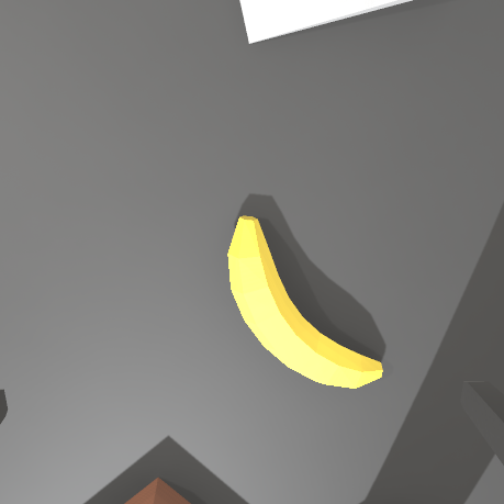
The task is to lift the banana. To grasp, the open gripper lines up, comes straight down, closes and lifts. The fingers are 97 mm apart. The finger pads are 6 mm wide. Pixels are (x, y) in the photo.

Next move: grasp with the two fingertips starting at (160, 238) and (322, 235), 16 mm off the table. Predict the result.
A finger catches its edge, and pushes it aside.
